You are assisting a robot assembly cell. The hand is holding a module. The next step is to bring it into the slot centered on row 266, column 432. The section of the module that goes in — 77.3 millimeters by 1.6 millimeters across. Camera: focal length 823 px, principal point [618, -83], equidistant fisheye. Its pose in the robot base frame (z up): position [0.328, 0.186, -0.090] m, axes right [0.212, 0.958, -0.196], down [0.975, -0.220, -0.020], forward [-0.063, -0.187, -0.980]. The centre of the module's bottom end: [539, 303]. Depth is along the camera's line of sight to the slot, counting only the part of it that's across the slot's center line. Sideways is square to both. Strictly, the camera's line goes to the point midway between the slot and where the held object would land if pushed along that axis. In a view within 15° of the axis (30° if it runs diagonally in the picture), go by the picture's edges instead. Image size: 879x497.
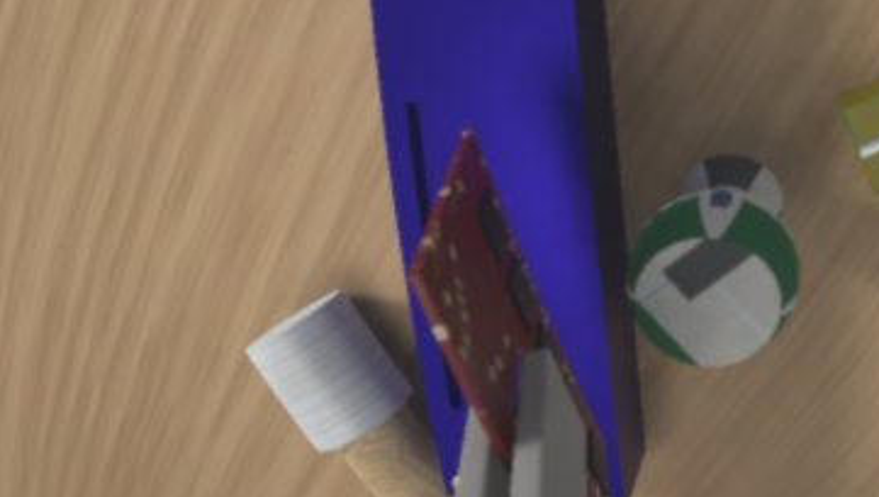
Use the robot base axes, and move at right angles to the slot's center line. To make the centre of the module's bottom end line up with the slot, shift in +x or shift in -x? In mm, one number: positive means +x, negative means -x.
-2.0
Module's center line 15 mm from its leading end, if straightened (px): [515, 336]
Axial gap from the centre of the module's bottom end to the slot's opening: 22.1 mm
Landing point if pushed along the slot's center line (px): [568, 261]
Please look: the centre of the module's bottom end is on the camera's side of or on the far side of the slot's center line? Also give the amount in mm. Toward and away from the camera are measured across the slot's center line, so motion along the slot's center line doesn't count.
Camera's side, 24.5 mm
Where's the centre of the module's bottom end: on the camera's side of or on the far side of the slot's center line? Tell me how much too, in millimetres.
Camera's side, 24.5 mm
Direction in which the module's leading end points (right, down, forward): [-0.05, -0.07, 1.00]
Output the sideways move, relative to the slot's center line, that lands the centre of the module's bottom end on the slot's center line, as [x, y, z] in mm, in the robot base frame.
[-2.0, -32.8, 0.0]
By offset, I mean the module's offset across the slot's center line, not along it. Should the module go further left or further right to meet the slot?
left
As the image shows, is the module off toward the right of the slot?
Yes
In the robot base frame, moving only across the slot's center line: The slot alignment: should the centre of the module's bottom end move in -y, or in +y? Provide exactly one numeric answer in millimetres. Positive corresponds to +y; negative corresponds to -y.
-32.8
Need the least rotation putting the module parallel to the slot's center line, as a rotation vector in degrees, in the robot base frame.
[13, -8, 0]
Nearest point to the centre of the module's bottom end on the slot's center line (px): [391, 303]
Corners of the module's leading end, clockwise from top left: [468, 137], [476, 134], [602, 436], [595, 438]
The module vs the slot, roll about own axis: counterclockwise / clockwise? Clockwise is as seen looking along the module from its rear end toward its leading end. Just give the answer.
Counterclockwise
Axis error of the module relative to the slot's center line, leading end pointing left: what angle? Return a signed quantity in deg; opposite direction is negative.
14.4
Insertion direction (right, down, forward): [0.20, 0.02, 0.98]
